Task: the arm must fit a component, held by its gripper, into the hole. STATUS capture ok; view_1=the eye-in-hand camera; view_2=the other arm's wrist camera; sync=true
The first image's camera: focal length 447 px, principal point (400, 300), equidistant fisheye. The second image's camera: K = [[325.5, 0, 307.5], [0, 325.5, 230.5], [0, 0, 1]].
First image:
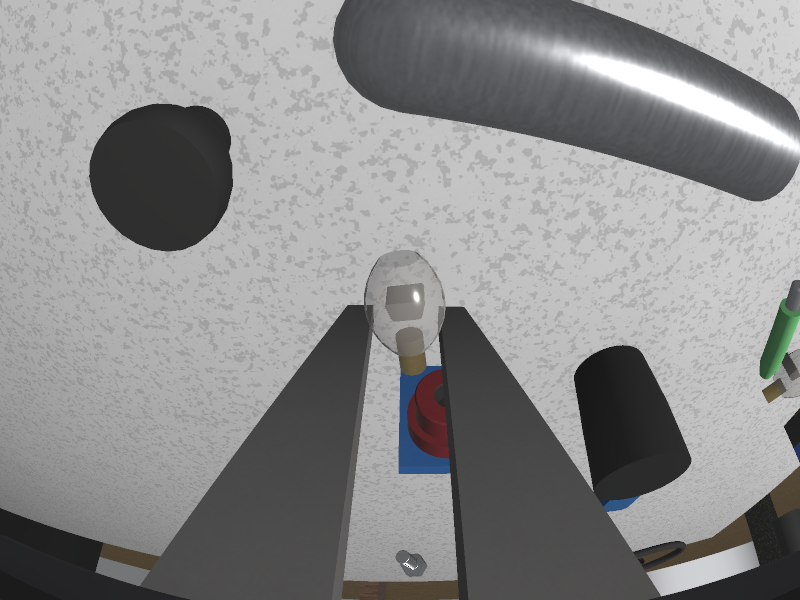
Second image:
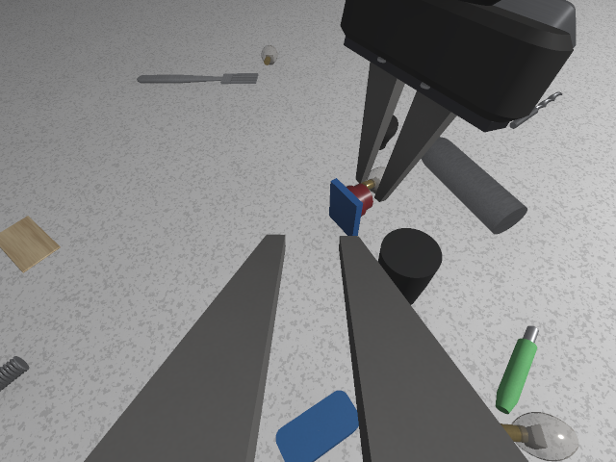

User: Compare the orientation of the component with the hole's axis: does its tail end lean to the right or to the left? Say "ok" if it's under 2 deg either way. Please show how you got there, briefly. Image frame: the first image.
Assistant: Leading end at (413, 367)
20 mm back along its center line: (403, 296)
If it were straight, that would be at (412, 308)
The difference has a component of 10.6 px to the left
At about 4.59 px/mm, that's 10.6 / 4.59 = 2.3 mm
Its tail end leans asin(2.3 / 20) = 7° that way, so its leading end points to the right
=> left
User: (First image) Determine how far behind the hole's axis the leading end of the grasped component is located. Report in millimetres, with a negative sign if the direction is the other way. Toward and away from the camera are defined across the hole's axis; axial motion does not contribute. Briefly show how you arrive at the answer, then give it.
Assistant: The first image: leading end at (413, 367), hole at (449, 394)
The second image: leading end at (363, 186), hole at (364, 195)
Let g be the gap along the axis, d the offset away from the first image's camera, and s the offset to the right in the first image
s ≈ -9.3 mm
In the first image it looks 5.9 mm out along the axis: 0.58 g + 0.81 d + 0.06 s = 5.9
In the second image it looks 2.2 mm out along the axis: 0.86 g - 0.4 d + 0.31 s = 2.2
Solving: g = 7.2 mm, d = 2.8 mm
=> 2.8
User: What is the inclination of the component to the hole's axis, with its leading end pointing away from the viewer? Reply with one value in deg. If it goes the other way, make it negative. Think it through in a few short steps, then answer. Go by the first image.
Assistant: If it were straight, the component would be seen about 39° from end-on
It's seen about 53° from end-on
Its tail end leans 53 - 39 = 14° away from the viewer, so its leading end points toward the viewer
=> -14
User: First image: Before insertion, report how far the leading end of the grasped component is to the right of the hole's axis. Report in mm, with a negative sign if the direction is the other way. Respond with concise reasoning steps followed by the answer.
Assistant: Leading end at (413, 367), hole at (449, 394)
Gap along the axis ≈ 7.1 mm
Pushed straight in, it lands at (413, 384)
Its miss has a component of 36.6 px to the left
Scale that way ≈ 3.92 px/mm
Offset = 36.6 / 3.92 = 9.3 mm
=> -9.3
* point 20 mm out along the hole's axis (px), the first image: (454, 342)
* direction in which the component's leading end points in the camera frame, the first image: [0.13, 0.87, 0.47]
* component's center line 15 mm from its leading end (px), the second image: (377, 181)
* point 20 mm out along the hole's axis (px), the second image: (387, 183)
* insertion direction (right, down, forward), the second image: [-0.83, 0.45, -0.32]
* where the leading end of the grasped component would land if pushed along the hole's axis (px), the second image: (355, 191)
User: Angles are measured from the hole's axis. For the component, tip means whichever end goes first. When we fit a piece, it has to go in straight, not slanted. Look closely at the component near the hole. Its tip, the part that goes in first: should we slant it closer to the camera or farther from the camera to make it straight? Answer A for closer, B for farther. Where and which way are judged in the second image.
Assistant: B
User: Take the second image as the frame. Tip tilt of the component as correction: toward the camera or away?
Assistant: As correction, the tip should be tilted 15° away from the camera.
